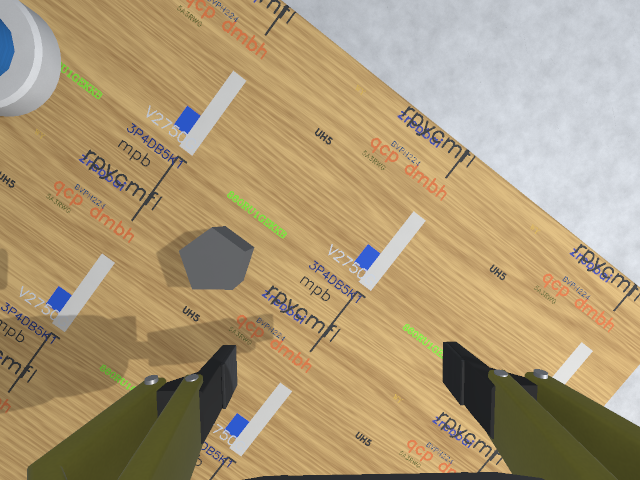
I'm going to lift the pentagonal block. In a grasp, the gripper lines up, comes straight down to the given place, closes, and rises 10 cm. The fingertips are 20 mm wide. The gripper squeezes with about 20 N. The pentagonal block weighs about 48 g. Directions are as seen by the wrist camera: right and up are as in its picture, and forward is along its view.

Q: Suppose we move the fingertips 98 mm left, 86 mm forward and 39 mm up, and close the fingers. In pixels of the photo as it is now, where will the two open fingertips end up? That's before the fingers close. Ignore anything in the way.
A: [140, 270] and [272, 268]

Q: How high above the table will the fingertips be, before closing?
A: 23 mm

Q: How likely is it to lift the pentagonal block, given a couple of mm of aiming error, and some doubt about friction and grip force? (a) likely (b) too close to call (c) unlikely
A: a
